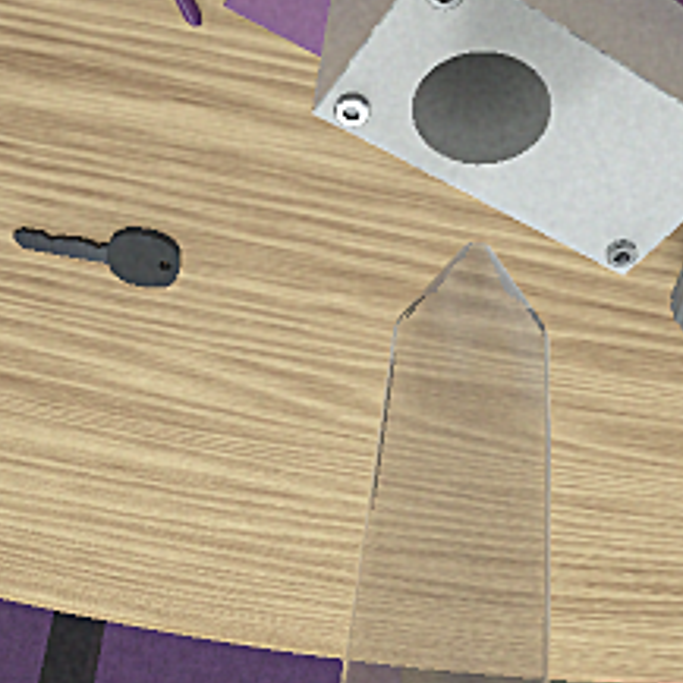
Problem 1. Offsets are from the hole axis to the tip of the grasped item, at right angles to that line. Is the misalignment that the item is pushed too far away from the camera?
Yes
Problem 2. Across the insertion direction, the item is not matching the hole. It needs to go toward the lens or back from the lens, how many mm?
Toward the lens, 14 mm.
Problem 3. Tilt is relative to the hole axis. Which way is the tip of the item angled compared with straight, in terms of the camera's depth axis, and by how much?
Away from the camera, 5°
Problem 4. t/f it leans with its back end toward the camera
true
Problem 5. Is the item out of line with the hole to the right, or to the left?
left
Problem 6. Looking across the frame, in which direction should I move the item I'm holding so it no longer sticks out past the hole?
To the right.
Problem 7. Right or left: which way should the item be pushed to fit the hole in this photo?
It should be pushed to the right.
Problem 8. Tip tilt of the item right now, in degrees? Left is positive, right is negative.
-4°
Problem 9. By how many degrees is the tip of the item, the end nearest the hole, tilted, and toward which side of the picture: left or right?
4° to the right
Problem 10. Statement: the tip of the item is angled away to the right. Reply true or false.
true
